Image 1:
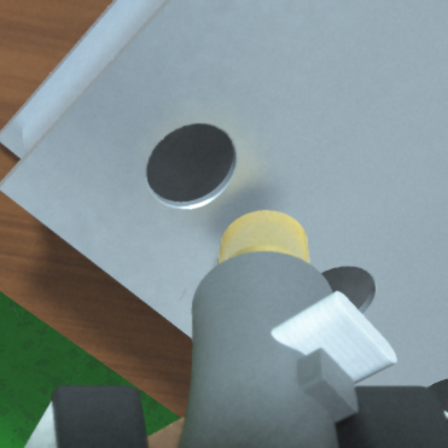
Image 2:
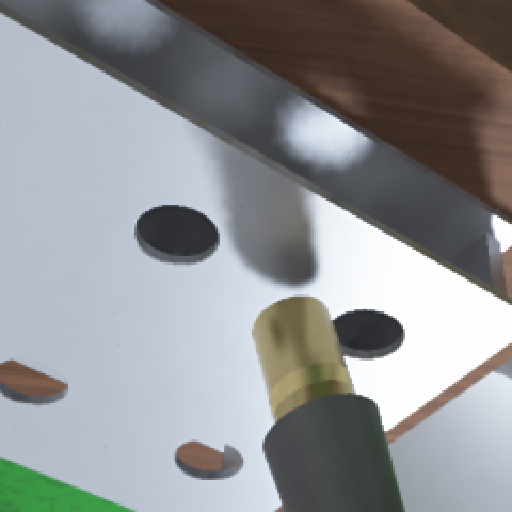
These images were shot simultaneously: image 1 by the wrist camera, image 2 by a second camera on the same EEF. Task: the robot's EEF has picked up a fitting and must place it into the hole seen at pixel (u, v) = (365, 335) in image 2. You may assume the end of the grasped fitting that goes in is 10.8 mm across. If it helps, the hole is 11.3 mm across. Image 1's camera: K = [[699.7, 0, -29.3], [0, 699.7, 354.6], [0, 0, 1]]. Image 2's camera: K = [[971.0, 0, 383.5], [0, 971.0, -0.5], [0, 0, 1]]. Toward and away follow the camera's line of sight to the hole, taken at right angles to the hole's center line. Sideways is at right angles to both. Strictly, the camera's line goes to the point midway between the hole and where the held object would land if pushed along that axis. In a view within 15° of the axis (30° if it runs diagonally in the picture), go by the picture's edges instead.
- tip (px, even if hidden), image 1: [262, 247]
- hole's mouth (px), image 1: [191, 167]
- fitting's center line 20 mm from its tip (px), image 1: [260, 326]
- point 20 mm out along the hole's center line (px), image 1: [234, 247]
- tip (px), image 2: [290, 320]
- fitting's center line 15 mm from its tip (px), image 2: [318, 419]
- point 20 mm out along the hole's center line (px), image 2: [362, 466]
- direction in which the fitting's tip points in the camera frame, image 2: [-0.31, -0.57, 0.76]
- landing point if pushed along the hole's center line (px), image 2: [292, 293]
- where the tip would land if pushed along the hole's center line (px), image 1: [252, 230]
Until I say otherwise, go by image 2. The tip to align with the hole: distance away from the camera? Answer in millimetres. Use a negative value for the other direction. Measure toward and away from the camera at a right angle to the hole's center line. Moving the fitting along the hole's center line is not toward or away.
+8.2
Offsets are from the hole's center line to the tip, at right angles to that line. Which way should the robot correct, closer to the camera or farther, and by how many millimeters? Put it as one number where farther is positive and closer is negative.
+8.2 mm
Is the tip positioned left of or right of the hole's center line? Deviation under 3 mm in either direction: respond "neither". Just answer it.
left
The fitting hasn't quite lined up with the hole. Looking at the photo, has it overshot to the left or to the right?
It has overshot to the left.
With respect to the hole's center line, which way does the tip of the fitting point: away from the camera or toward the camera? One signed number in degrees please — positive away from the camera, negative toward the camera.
-2
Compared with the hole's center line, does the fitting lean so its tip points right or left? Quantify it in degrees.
19° left
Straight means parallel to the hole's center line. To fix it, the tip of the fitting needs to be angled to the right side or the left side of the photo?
It needs to be angled to the right side.
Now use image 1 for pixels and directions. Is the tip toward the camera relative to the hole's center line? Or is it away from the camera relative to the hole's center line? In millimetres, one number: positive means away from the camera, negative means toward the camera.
+13.3
